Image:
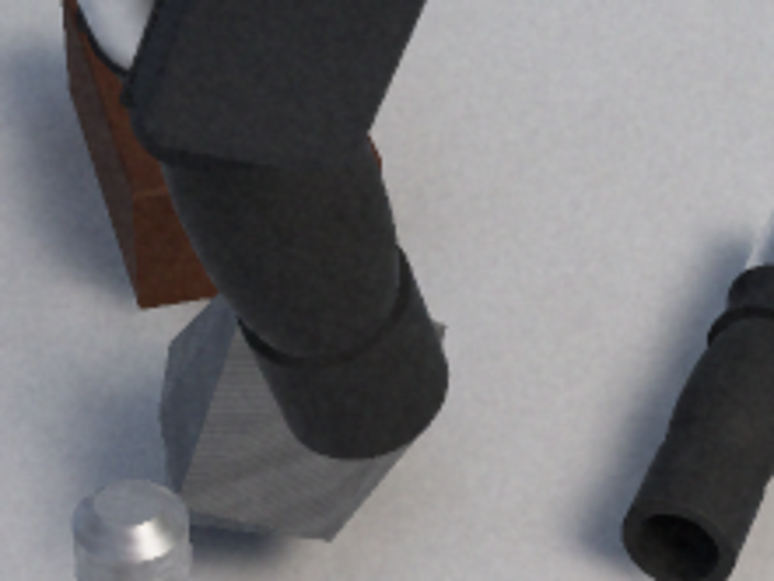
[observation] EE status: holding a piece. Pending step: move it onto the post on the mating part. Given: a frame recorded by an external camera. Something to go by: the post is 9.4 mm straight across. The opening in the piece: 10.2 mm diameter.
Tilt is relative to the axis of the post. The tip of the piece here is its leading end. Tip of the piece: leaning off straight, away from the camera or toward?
Away
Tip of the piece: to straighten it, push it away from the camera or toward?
Toward
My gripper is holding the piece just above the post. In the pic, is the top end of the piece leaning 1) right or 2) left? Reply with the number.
2
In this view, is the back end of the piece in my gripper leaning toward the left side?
Yes
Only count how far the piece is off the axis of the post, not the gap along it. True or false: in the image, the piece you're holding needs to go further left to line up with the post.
True
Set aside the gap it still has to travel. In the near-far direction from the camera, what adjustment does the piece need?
Move it nearer the camera.
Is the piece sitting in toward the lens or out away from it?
out
